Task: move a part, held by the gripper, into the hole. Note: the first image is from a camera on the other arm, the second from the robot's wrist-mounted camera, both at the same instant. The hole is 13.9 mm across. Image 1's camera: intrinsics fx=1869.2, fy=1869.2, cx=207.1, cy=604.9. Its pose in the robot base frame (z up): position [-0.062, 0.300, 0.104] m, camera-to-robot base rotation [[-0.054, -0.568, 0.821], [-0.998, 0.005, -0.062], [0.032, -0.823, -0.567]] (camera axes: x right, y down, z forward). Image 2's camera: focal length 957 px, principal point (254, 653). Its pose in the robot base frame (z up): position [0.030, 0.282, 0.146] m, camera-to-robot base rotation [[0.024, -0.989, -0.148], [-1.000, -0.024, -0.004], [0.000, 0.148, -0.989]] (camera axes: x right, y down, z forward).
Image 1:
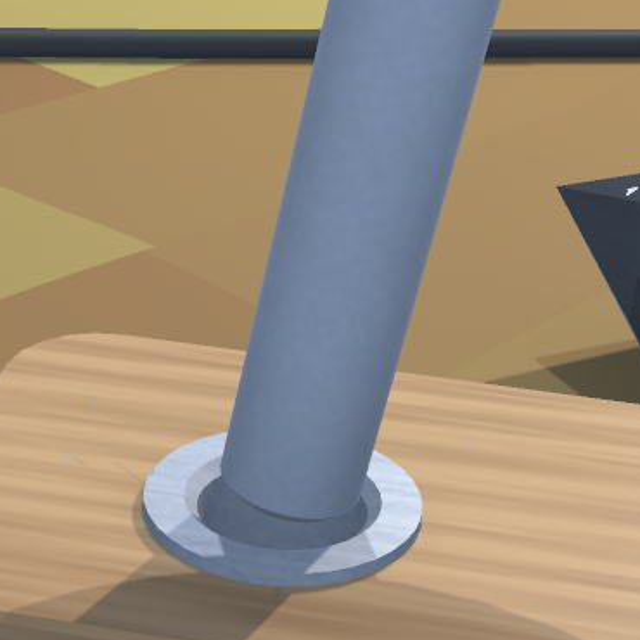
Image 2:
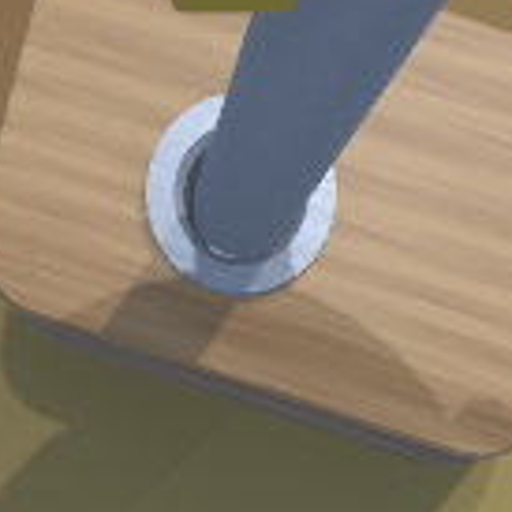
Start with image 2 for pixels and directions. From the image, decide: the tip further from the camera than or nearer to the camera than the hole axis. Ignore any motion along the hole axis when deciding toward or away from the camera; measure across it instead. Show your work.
Image 2: tip at (240, 210), hole at (240, 194)
Image 1: tip at (287, 491), hole at (282, 496)
Let g be the gap along the axis, d the offset away from image 2's camera, and s the offset to the right in image 2
s ≈ -0.1 mm
In image 2 it looks -1.6 mm out along the axis: 0.29 g + 0.96 d = -1.6
In image 1 it looks 0.4 mm out along the axis: 0.86 g + 0.51 d + 0.1 s = 0.4
Solving: g = 1.8 mm, d = -2.2 mm
Answer: nearer

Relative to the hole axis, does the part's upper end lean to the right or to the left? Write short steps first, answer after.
Tip at (240, 210)
30 mm back along its center line: (293, 104)
If it were straight, that would be at (235, 101)
The difference has a component of 57.3 px to the right
At about 11.62 px/mm, that's 57.3 / 11.62 = 4.9 mm
Its upper end leans asin(4.9 / 30) = 9° that way, so its tip points to the left
Answer: right
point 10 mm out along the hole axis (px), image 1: (289, 386)
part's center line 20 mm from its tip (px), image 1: (346, 260)
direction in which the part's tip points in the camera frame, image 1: [-0.19, 0.81, 0.55]
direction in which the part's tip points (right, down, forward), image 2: [-0.16, -0.15, 0.98]
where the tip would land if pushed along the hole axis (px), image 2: (241, 214)
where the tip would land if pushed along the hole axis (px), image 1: (285, 511)

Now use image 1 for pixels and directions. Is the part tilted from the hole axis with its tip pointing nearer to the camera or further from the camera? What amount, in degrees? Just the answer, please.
1° nearer

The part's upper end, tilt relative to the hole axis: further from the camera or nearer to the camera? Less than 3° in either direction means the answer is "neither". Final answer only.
neither

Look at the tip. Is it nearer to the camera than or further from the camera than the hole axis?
nearer

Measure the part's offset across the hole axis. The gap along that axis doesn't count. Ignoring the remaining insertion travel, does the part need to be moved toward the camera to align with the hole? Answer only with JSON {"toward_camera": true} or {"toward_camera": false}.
{"toward_camera": false}
